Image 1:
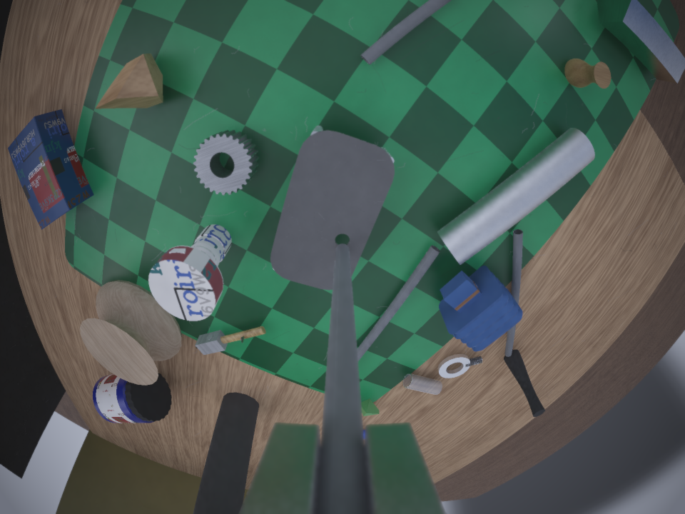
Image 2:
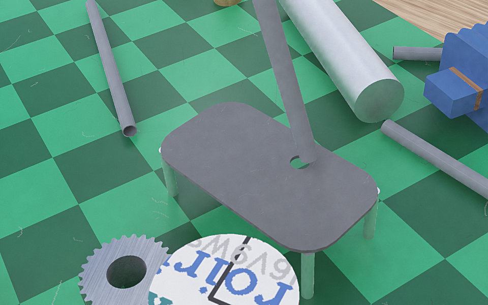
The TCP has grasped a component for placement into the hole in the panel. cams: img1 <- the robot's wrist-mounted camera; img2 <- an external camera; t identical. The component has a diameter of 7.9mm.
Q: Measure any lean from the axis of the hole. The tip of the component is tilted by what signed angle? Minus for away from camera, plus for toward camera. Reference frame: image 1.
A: -14°
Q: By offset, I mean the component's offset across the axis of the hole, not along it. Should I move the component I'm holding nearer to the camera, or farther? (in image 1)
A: I should move it nearer.
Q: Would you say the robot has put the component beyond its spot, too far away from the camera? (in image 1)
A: Yes
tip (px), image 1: (342, 250)
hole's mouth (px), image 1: (342, 240)
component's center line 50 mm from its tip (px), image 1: (342, 282)
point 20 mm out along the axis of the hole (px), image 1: (342, 258)
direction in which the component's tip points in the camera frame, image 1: [0.00, -0.29, 0.96]
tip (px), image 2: (309, 157)
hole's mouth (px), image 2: (300, 162)
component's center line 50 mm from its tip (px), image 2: (279, 54)
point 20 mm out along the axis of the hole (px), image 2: (300, 126)
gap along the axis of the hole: 4.4 mm
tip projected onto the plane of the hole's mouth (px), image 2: (309, 164)
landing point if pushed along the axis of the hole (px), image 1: (342, 246)
